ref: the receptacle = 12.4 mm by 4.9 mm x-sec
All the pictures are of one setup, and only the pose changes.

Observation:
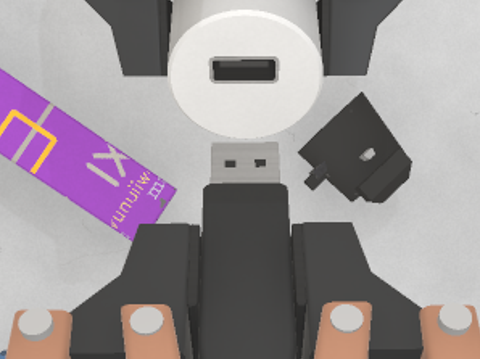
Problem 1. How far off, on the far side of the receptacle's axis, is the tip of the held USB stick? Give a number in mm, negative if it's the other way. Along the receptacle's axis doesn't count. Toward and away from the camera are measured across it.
0.0

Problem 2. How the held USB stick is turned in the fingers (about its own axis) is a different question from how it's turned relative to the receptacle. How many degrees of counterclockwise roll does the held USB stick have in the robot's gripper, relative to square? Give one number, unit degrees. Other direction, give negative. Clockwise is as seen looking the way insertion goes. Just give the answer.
0

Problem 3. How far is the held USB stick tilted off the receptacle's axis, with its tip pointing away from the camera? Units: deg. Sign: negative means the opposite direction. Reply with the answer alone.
0

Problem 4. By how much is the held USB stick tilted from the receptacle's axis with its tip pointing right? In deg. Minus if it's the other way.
0

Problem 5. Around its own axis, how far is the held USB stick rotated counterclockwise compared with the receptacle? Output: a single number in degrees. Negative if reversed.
0

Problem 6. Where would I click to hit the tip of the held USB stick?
(245, 150)

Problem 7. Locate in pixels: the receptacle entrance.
(244, 70)

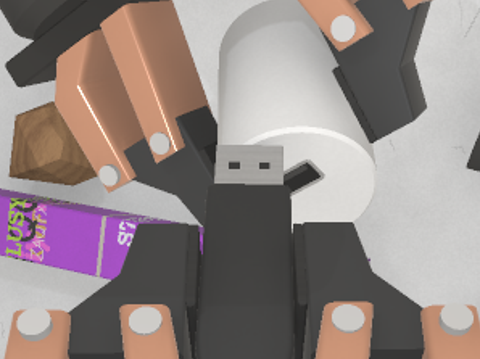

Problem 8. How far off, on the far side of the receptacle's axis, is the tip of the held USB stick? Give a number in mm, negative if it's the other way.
-9.9

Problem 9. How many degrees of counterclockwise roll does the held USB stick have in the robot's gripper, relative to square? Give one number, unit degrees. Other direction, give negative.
0

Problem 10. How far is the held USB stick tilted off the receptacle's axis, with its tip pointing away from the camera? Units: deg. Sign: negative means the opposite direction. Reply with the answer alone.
2

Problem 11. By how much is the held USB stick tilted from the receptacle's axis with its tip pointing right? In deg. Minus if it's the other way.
2

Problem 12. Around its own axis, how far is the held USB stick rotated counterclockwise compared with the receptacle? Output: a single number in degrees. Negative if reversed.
-37

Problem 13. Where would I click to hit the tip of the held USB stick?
(250, 153)

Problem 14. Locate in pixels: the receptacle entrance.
(288, 183)
